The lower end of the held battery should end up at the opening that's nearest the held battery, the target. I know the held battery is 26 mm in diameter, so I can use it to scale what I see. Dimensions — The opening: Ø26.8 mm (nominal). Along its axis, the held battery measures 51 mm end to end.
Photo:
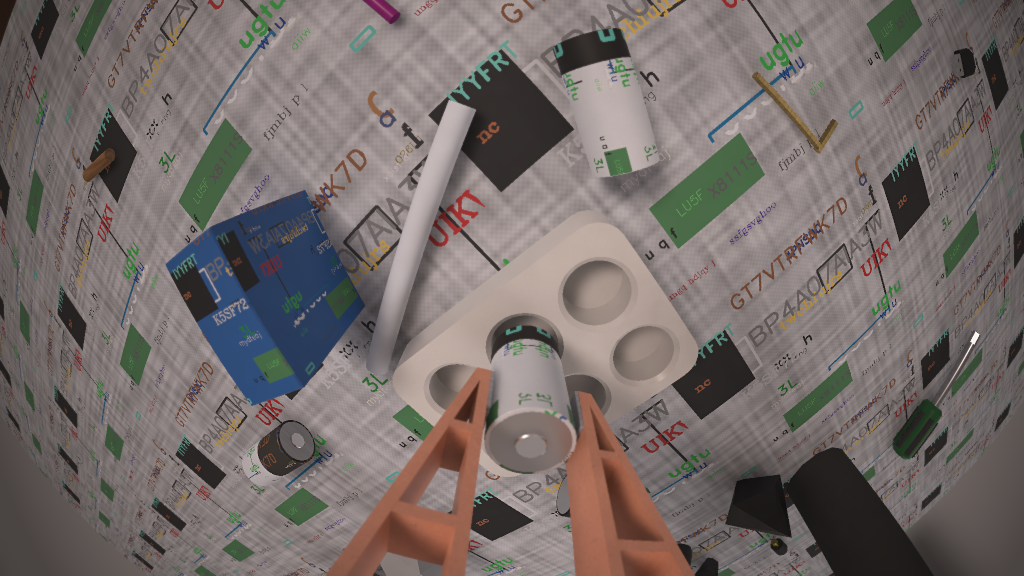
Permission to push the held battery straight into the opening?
Yes. It's lined up and straight, so guide it straight in.

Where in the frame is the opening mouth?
(524, 348)

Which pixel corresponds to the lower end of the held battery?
(525, 355)

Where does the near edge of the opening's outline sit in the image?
(523, 317)

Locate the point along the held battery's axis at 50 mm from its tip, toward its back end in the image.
(530, 444)

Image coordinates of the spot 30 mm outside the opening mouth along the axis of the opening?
(526, 394)

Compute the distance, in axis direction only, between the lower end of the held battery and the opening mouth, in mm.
4.8 mm

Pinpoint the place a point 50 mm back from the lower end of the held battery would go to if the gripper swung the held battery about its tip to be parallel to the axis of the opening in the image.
(528, 446)

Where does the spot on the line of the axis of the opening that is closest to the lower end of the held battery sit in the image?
(525, 354)

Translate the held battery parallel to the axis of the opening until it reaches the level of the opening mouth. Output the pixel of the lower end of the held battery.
(525, 348)
